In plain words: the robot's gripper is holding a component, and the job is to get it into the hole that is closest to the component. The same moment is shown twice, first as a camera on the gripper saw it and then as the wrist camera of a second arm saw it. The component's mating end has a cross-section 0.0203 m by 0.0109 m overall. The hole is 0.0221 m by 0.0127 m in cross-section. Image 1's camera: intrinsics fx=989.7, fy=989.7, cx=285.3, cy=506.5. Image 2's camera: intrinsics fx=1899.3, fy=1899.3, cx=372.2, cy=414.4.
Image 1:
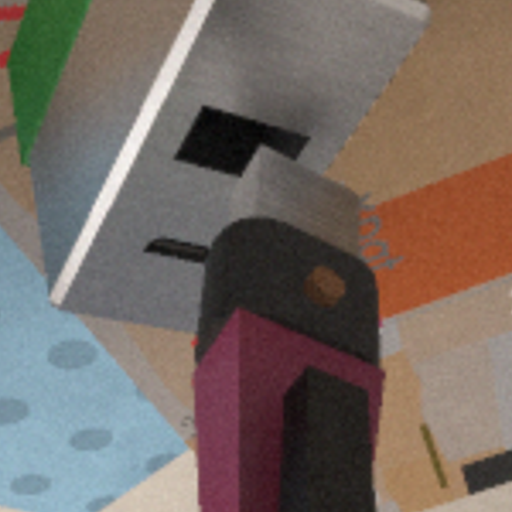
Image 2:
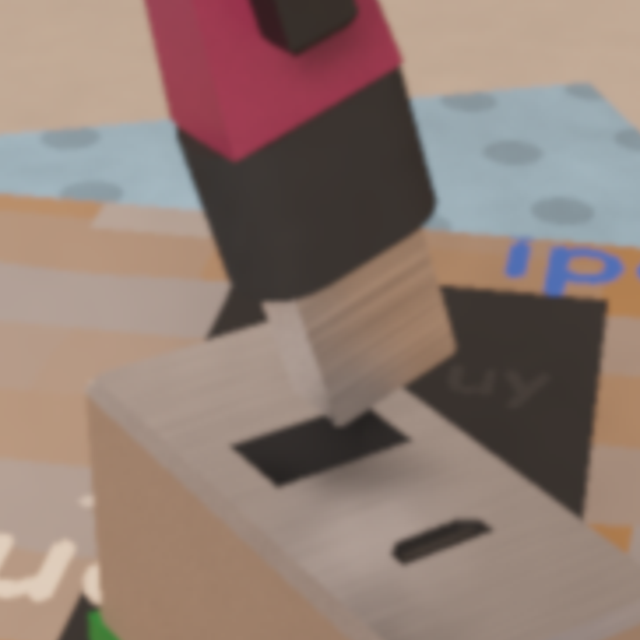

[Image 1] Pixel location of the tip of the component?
(295, 190)

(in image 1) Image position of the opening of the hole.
(242, 148)

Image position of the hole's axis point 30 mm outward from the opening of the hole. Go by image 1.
(278, 276)

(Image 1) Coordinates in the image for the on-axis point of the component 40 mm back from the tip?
(289, 345)

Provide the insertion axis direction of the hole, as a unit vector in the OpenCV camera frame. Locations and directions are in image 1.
[-0.22, -0.87, 0.44]

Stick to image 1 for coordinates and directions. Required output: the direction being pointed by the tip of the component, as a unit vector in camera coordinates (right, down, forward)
[0.03, -0.80, 0.59]

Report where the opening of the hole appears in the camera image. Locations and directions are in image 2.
(321, 443)

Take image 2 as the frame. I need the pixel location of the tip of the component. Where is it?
(376, 374)

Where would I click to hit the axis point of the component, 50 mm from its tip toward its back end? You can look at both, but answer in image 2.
(277, 62)

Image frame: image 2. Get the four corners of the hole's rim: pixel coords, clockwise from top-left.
(228, 445), (362, 401), (413, 440), (277, 488)

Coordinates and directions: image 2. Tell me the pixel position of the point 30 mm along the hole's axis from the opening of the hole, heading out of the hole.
(322, 246)

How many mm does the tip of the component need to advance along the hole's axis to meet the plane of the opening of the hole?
7.9 mm

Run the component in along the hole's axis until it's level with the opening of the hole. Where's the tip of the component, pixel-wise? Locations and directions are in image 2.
(375, 423)

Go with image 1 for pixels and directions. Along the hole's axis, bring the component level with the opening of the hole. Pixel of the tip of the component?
(286, 159)

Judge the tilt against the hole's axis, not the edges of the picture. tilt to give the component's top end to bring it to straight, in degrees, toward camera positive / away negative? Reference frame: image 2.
-9°

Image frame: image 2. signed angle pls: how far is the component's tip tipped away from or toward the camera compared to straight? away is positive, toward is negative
+9°

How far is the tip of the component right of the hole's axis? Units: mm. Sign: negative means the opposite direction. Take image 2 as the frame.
7.4

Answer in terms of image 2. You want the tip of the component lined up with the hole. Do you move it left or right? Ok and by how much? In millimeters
Left, 7.4 mm

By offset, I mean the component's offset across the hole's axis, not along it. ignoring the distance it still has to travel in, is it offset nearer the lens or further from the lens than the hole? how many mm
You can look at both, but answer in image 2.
further from the lens, 5.5 mm

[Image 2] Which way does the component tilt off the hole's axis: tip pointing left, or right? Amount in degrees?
Right, 15°

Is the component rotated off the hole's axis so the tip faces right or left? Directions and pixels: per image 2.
Right

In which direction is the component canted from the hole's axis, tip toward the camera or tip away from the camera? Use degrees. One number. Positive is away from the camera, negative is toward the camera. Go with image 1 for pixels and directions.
13

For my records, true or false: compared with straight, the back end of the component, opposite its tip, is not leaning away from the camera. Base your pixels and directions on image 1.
True

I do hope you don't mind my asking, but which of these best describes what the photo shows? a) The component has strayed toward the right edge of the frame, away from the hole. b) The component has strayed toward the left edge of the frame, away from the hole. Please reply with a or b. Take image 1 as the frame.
a
